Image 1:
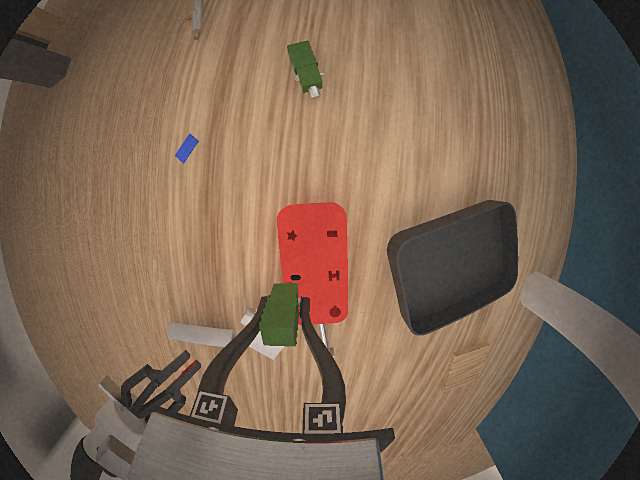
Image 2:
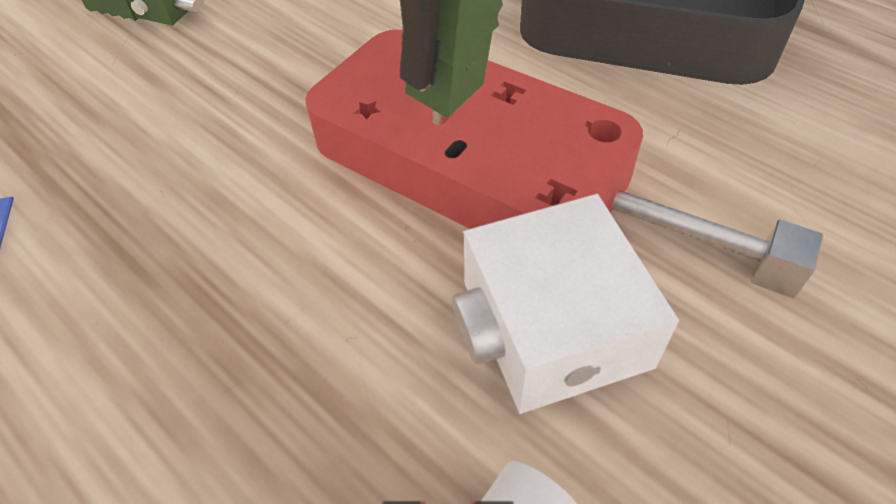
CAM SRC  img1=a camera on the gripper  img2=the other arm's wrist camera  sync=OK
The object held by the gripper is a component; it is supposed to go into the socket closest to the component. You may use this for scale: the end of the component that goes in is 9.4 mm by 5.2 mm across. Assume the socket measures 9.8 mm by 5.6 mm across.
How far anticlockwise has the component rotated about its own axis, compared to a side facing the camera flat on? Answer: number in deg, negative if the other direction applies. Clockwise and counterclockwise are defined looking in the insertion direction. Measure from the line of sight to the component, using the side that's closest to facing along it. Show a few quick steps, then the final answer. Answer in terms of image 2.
Across its tip, its midline runs from (436, 111) to (448, 119)
Square to the camera, that would run from (434, 114) to (450, 116)
So it's rolled about 32° clockwise
So: -32

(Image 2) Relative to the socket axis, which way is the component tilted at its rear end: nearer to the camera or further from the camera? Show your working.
Tip at (442, 115)
30 mm back along its center line: (449, 38)
If it were straight, that would be at (438, 33)
The difference has a component of 5.3 px nearer to the camera
At about 2.11 px/mm, that's 5.3 / 2.11 = 2.5 mm
Its rear end leans asin(2.5 / 30) = 5° that way, so its tip points further from the camera
So: Nearer

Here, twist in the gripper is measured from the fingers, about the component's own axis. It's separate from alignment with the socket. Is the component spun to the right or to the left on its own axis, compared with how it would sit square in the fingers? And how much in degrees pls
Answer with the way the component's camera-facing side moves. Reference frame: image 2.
Right, 1°

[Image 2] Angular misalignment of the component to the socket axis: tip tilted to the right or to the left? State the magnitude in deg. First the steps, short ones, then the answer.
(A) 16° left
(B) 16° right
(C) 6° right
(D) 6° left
Tip at (442, 115)
30 mm back along its center line: (449, 38)
If it were straight, that would be at (438, 33)
The difference has a component of 11.6 px to the right
At about 3.56 px/mm, that's 11.6 / 3.56 = 3.3 mm
Its rear end leans asin(3.3 / 30) = 6° that way, so its tip points to the left
So: D

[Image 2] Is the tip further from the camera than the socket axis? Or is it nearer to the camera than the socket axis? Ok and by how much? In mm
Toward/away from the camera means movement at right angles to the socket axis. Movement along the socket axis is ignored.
Nearer, 3.1 mm
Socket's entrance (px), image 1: (295, 277)
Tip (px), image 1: (287, 284)
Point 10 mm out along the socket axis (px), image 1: (294, 281)
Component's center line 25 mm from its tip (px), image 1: (284, 301)
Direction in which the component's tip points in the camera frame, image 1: [-0.01, -0.37, 0.93]
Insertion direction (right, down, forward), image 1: [0.00, -0.24, 0.97]
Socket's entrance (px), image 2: (455, 149)
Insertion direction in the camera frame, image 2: [0.03, 0.60, 0.80]
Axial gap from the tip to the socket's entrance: 17.9 mm
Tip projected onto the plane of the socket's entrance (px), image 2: (444, 156)
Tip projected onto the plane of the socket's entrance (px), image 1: (290, 276)

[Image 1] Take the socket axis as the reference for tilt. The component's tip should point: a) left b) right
b
